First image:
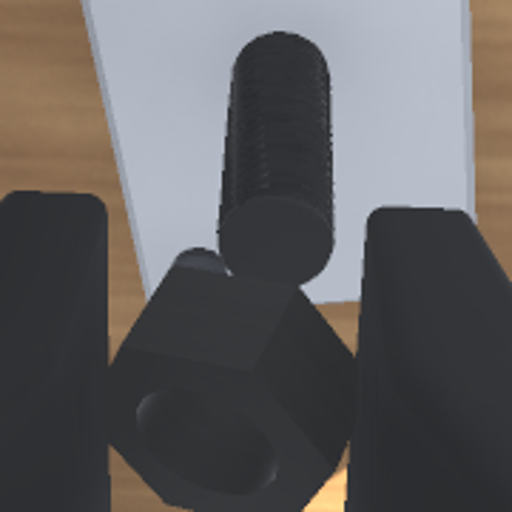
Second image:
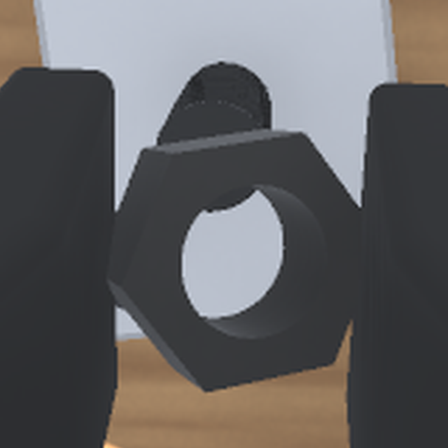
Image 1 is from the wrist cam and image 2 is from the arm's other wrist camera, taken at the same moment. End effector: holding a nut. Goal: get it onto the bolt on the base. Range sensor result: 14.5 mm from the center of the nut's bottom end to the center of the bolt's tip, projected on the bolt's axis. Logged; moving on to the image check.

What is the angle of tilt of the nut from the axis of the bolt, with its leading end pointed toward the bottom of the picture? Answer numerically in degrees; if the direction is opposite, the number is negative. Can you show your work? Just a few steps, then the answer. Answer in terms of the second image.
Leading end at [217, 247]
10 mm back along its center line: [276, 269]
If it were straight, that would be at [208, 296]
The difference has a component of 23.3 px toward the top of the picture
At about 19.0 px/mm, that's 23.3 / 19.0 = 1.2 mm
Its tail end leans asin(1.2 / 10) = 7° that way, so its leading end points toward the bottom of the picture
So: 7

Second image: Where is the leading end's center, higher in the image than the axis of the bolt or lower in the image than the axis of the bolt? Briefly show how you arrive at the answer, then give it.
Leading end at [217, 247], bolt at [211, 157]
Gap along the axis ≈ 14.5 mm
Pushed straight on, it lands at [226, 195]
Its miss has a component of 37.8 px toward the bottom of the picture
Scale that way ≈ 14.33 px/mm
Offset = 37.8 / 14.33 = 2.6 mm
So: Lower

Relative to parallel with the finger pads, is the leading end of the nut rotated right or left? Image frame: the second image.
Left

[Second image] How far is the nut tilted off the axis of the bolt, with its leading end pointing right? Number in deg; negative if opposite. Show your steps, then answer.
Leading end at [217, 247]
10 mm back along its center line: [276, 269]
If it were straight, that would be at [208, 296]
The difference has a component of 67.8 px right
At about 19.7 px/mm, that's 67.8 / 19.7 = 3.4 mm
Its tail end leans asin(3.4 / 10) = 20° that way, so its leading end points left
So: -20

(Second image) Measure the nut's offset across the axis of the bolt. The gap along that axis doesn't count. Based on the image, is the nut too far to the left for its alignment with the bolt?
No

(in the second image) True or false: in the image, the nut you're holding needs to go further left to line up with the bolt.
True
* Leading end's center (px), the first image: [253, 355]
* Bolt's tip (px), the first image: [275, 246]
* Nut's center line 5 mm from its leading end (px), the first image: [218, 419]
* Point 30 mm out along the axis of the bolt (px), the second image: [180, 275]
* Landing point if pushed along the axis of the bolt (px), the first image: [259, 212]
